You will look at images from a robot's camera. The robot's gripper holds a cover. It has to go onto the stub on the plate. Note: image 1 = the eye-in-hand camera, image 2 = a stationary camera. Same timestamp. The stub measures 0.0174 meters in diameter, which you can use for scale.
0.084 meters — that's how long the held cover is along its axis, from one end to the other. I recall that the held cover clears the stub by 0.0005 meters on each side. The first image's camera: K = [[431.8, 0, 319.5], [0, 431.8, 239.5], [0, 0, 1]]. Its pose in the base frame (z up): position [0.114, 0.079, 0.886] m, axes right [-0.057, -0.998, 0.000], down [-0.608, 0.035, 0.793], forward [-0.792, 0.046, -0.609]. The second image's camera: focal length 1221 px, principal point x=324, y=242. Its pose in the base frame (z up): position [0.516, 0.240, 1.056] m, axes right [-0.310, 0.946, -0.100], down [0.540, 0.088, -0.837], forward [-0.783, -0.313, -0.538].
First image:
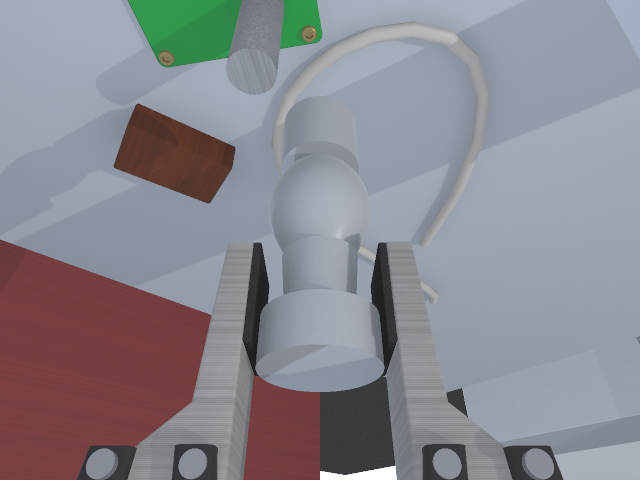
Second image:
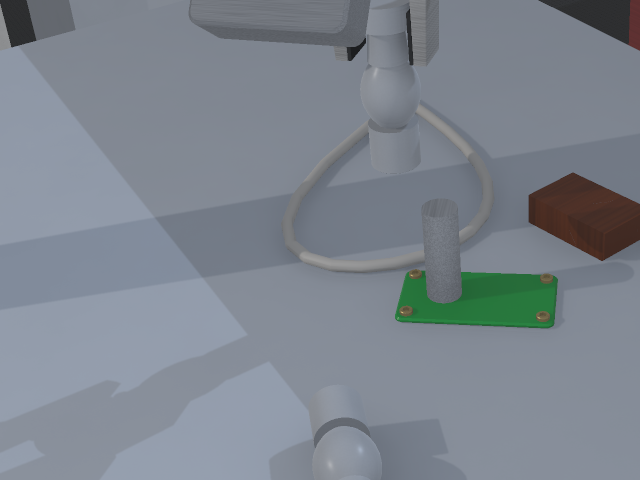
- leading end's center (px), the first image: x=319, y=126
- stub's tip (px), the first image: x=251, y=72
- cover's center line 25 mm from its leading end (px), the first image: x=319, y=178
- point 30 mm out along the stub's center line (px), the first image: x=242, y=128
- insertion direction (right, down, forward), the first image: [0.00, -0.79, 0.61]
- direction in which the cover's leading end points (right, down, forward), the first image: [0.00, -0.79, 0.61]
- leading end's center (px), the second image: x=396, y=161
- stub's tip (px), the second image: x=439, y=207
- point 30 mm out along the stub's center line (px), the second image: x=436, y=152
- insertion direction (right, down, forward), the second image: [0.10, 0.84, 0.54]
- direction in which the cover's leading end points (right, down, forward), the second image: [0.10, 0.84, 0.54]
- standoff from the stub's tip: 17.7 mm
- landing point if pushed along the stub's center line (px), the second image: x=398, y=193
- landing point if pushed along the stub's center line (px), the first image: x=319, y=95
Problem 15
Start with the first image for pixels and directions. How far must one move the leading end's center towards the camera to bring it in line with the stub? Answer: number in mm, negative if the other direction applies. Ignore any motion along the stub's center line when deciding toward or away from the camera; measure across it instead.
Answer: 5.7
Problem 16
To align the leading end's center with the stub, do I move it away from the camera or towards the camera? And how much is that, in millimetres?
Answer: 5.7 mm towards
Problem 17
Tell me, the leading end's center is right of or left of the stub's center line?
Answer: right
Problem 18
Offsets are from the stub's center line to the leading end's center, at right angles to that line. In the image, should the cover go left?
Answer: Yes
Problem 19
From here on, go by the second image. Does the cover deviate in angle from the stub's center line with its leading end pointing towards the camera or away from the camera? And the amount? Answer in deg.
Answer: 0°
